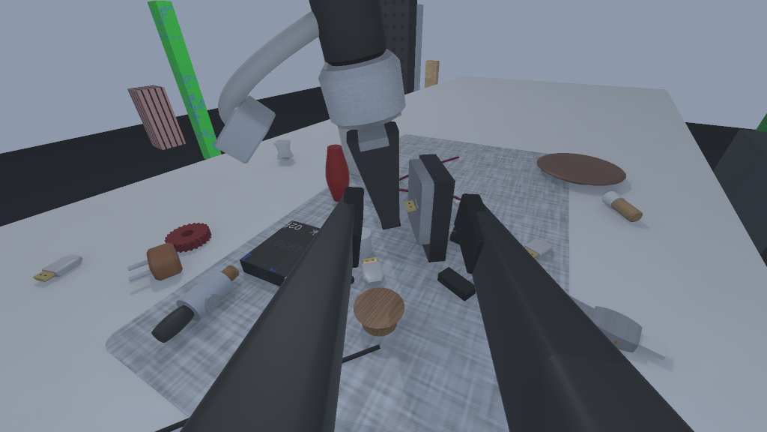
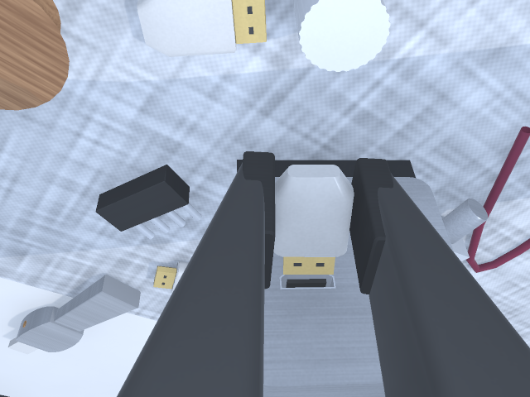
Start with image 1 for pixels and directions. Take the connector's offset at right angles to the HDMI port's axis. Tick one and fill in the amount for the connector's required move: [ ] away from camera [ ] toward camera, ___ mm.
Toward camera, 1.3 mm
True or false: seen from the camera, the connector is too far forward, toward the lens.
False
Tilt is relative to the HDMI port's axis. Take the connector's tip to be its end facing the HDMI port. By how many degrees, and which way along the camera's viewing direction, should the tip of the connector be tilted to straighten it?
2° away from the camera
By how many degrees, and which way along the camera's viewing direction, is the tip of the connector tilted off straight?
2° toward the camera
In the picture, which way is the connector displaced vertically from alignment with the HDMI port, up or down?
Down
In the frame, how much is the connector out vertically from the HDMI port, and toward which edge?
1.7 mm, toward the bottom edge
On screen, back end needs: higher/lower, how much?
Higher, 10°
